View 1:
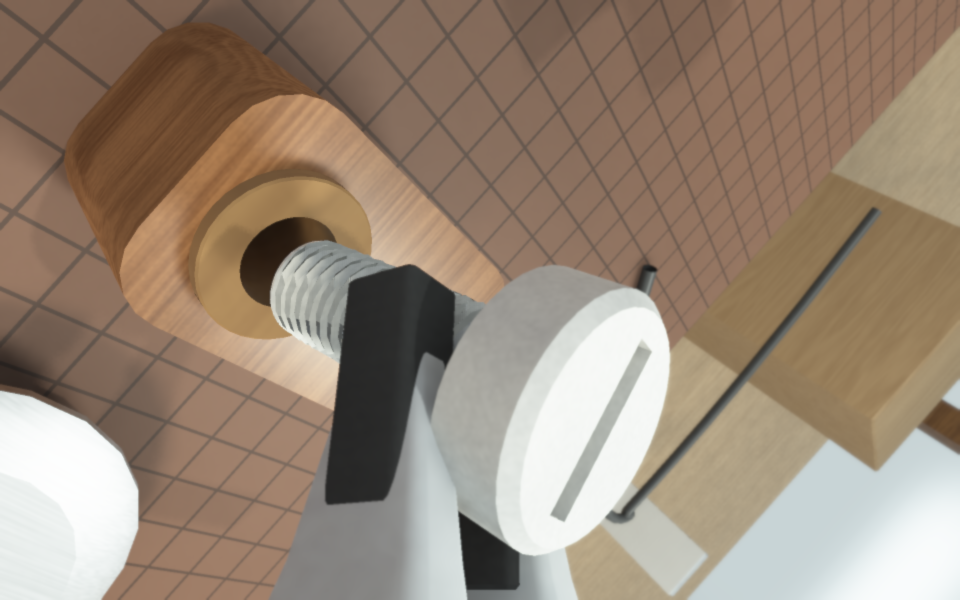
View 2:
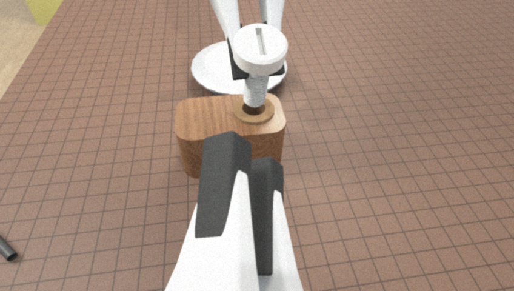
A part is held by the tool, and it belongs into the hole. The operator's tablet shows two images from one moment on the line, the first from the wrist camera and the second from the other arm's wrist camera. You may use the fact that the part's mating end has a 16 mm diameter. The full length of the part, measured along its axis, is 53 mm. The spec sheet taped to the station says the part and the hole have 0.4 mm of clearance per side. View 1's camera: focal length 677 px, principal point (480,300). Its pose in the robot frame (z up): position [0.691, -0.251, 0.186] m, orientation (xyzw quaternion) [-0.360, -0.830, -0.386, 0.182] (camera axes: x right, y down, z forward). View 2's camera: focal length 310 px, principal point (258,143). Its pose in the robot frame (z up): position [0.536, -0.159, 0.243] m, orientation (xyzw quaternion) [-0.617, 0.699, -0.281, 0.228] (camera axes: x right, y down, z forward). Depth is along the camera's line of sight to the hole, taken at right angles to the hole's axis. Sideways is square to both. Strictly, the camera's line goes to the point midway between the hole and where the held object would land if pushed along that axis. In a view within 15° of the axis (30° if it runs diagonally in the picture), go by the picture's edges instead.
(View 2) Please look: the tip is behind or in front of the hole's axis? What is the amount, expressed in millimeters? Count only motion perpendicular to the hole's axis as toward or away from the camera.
in front, 0.2 mm

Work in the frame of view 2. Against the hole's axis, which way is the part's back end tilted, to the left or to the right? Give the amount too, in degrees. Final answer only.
right, 3°

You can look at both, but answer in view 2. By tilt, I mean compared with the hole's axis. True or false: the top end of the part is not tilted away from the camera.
True

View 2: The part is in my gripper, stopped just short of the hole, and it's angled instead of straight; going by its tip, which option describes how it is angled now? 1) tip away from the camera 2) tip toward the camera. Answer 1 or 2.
1

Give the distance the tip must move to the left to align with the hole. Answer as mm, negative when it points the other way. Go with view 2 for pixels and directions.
+0.3

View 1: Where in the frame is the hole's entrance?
(290,263)

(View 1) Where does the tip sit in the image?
(313,288)

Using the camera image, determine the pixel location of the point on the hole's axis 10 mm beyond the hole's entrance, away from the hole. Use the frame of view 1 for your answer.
(317,294)

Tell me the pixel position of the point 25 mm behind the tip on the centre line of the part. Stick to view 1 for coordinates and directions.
(422,341)

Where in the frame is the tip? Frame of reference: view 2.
(254,98)

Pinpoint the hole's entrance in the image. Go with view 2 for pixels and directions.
(253,107)

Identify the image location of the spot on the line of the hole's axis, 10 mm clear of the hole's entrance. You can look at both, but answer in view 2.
(254,96)

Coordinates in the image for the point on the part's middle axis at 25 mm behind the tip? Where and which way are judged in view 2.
(257,75)

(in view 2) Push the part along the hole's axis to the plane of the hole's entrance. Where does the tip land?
(254,107)

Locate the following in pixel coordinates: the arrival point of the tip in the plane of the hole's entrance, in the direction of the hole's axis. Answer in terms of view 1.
(290,261)
